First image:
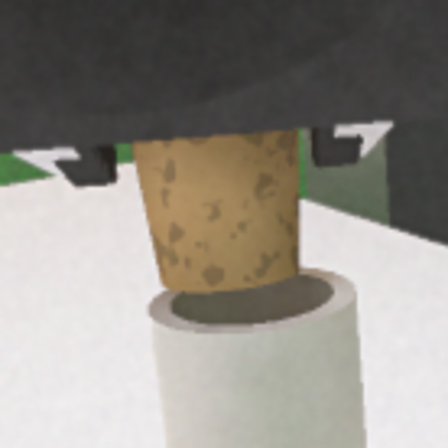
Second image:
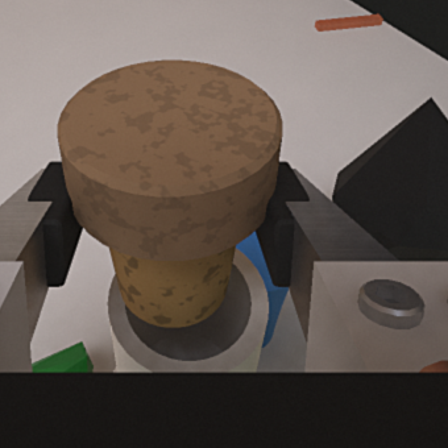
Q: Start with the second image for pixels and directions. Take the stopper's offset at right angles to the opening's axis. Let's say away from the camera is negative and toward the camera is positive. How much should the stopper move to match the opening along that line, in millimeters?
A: +2 mm
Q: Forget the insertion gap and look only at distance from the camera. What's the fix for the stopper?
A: Move it toward the camera.
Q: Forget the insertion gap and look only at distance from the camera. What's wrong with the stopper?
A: Too far from the camera.
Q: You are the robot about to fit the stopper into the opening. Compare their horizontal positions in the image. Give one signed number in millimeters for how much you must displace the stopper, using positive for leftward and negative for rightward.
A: -3 mm
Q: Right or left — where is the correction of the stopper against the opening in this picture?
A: Right
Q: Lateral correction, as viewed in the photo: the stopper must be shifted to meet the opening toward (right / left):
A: Right
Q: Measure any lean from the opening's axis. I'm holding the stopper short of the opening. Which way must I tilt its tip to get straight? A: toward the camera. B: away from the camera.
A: B
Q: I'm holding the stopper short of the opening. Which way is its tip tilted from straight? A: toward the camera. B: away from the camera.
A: A
